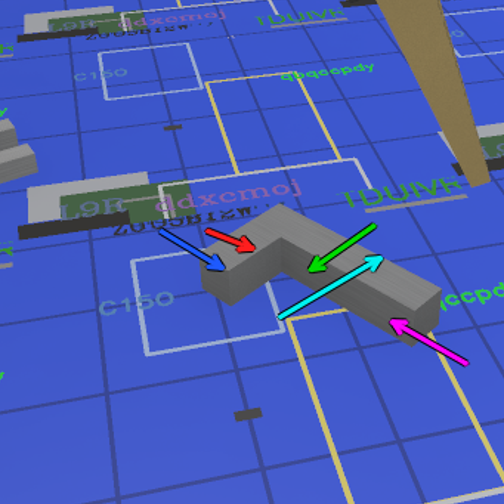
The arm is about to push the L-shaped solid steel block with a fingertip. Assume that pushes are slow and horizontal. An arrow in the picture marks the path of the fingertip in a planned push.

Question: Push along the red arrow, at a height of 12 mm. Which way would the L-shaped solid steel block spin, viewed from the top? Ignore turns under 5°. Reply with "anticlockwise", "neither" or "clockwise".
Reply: neither
